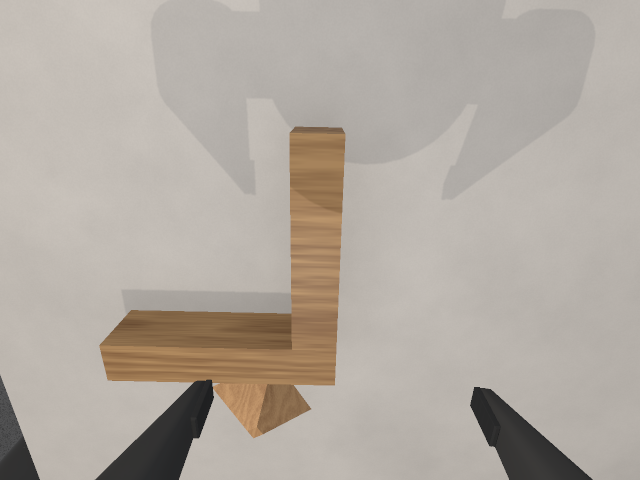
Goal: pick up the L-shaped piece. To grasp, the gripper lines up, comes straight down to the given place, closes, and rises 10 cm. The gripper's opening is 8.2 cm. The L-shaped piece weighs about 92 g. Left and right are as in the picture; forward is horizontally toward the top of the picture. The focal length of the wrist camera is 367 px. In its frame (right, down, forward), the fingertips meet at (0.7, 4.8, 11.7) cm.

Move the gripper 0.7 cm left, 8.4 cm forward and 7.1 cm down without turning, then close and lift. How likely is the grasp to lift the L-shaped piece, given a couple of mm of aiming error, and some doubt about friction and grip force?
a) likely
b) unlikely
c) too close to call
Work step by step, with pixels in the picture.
Open fingertips: (223, 103) and (421, 108)
Their height above the table: 1.8 cm
Way in: clear.
Between the pads: nothing. They close 0.6 cm to the side of it.
Answer: b

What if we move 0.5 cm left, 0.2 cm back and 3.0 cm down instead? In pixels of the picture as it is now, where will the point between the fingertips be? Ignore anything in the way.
(326, 338)

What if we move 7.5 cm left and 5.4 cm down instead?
(171, 301)

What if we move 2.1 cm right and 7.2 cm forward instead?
(435, 163)
